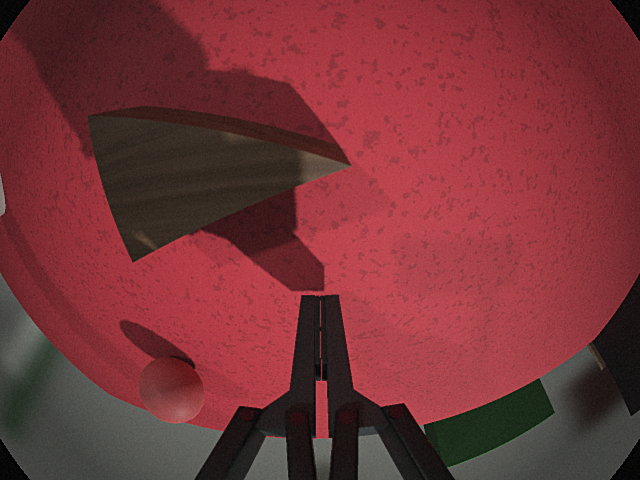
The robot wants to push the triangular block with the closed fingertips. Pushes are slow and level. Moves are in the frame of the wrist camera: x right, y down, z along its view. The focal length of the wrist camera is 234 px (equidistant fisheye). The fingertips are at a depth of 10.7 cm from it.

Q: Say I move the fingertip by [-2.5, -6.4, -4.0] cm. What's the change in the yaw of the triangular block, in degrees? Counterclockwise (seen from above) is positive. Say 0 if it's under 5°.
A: 36
